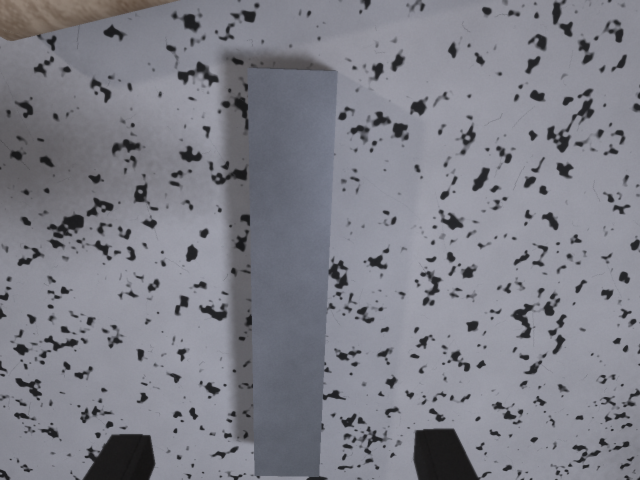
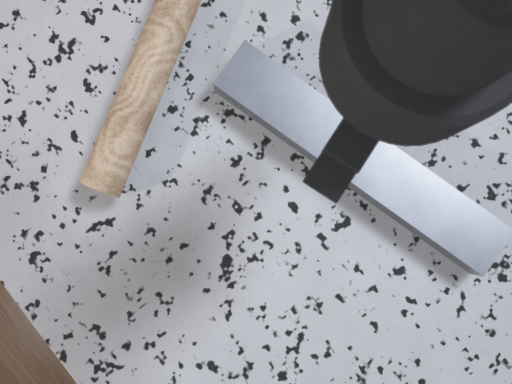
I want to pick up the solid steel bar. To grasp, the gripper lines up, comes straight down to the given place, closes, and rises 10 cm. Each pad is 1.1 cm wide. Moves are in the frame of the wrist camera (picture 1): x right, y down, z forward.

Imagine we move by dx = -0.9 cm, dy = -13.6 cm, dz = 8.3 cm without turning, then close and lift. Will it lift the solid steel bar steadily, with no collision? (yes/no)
no
